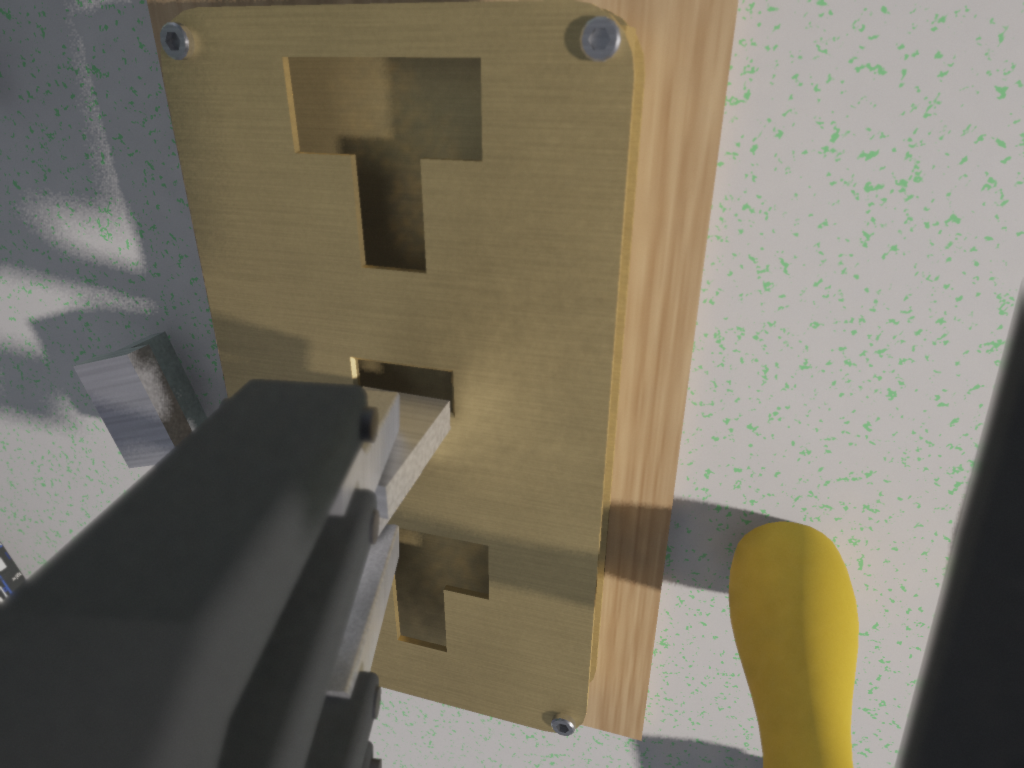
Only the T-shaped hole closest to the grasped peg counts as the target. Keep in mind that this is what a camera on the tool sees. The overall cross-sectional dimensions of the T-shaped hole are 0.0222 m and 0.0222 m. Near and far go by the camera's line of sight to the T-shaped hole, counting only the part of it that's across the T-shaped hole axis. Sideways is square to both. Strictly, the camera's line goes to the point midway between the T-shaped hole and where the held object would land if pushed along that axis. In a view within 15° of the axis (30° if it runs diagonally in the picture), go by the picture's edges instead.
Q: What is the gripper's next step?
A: Swing the grasped peg's tail end 2 deg left, pivoting on its tip. Shift the grasped peg 0.004 m left and 0.001 m toward the camera. Then push it straight in.

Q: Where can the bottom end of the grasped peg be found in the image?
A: (408, 432)

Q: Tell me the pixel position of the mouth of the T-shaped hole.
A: (404, 412)

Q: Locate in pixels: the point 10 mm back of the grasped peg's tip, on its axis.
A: (388, 458)

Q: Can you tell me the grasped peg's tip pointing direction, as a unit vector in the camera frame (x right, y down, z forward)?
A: [0.27, -0.46, 0.85]

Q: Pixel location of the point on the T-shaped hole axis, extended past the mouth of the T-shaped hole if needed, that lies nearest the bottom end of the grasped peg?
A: (399, 418)

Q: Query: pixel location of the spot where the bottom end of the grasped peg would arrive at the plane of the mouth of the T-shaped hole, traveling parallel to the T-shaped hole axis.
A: (412, 427)

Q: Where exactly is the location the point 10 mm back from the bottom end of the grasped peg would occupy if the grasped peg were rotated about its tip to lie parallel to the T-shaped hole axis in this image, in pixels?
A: (387, 456)
